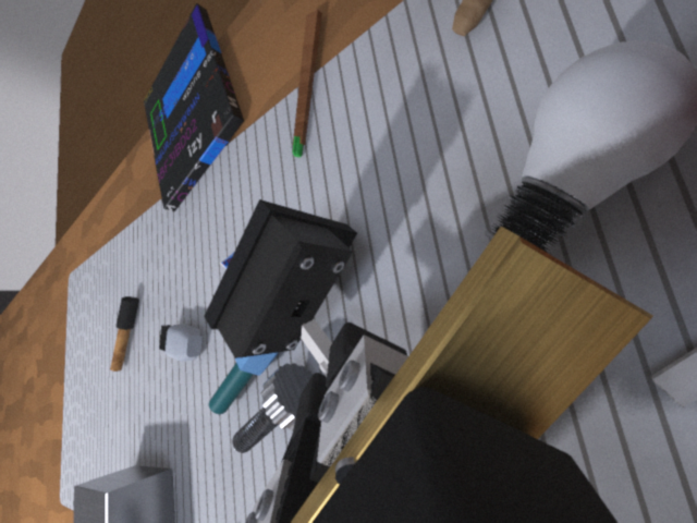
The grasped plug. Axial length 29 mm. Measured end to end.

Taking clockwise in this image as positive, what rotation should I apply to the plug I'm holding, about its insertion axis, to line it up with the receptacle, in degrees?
+30°
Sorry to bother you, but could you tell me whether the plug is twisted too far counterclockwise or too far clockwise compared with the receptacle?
Counterclockwise
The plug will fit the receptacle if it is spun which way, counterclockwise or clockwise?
clockwise
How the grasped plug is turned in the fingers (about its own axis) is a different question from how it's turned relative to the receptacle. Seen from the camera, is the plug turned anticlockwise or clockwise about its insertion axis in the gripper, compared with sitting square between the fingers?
Anticlockwise
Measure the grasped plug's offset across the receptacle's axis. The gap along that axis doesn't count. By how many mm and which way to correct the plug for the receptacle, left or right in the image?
2.3 mm right
